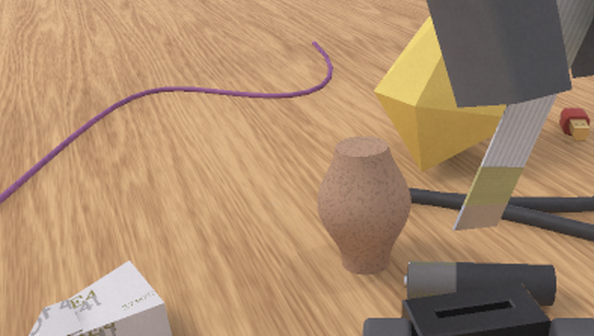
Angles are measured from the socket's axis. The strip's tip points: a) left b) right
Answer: a
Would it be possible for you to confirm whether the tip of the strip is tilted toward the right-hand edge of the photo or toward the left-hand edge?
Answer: It is tilted toward the left-hand edge.
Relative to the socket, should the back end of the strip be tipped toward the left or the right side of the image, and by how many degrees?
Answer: Toward the left side, 18 degrees
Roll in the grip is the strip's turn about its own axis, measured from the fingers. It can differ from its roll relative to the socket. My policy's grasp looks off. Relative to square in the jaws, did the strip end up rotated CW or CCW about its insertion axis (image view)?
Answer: CCW
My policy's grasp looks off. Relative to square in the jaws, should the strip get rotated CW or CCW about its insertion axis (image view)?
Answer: CW
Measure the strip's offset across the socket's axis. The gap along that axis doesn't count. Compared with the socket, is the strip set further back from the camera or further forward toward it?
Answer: Further back
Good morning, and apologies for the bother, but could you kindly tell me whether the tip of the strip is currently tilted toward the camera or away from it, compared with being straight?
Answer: Toward
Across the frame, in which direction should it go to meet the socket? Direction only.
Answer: right
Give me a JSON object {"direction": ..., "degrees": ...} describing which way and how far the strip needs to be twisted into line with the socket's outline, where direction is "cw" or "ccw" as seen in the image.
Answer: {"direction": "cw", "degrees": 28}
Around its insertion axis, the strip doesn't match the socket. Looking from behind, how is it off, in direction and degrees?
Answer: Counter-clockwise by 28°
